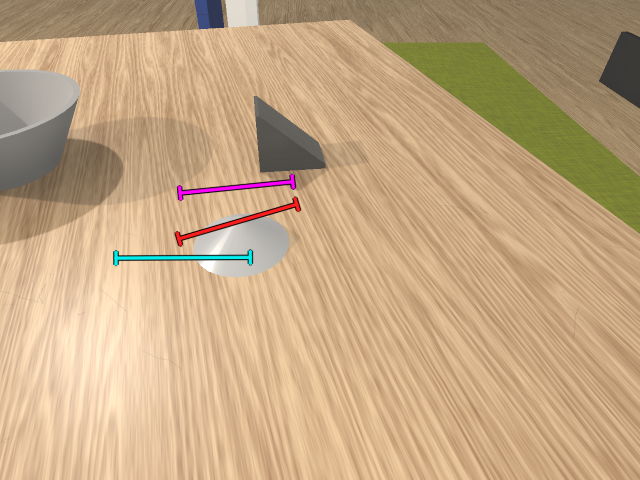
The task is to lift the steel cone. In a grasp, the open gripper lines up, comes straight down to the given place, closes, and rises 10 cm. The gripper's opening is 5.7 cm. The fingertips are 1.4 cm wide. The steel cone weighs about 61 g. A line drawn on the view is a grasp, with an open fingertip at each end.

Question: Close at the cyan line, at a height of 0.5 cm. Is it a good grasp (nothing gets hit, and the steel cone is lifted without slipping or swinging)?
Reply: No

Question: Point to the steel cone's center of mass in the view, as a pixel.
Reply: (241, 236)
